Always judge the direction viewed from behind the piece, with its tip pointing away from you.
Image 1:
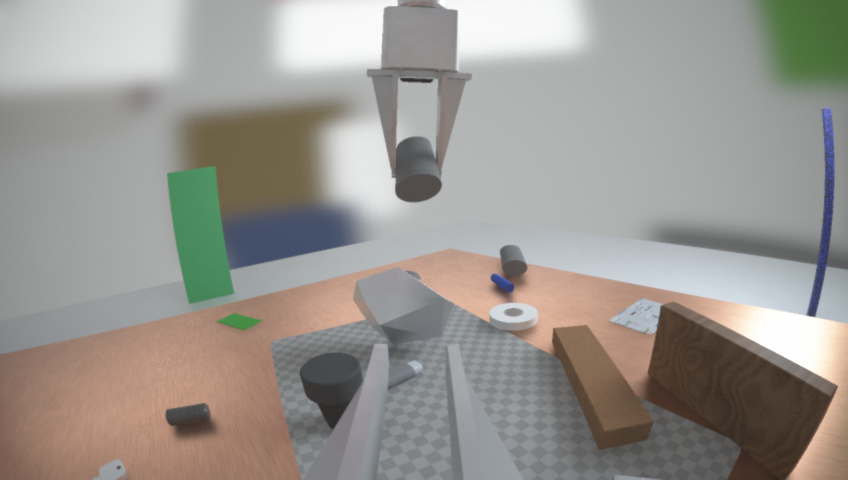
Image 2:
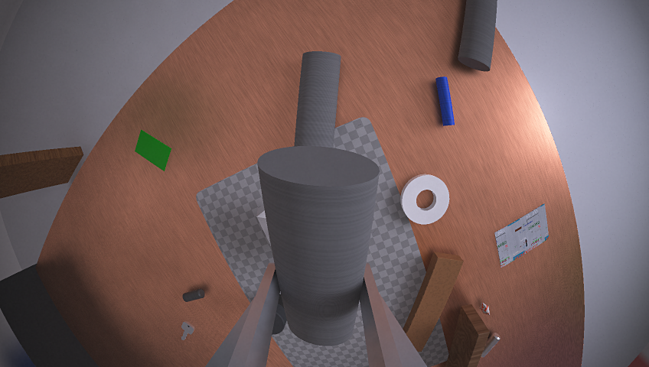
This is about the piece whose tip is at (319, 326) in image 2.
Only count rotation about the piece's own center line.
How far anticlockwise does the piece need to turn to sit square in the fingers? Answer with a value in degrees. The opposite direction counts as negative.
15
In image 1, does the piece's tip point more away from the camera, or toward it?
Toward
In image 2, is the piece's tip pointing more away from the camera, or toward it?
Away
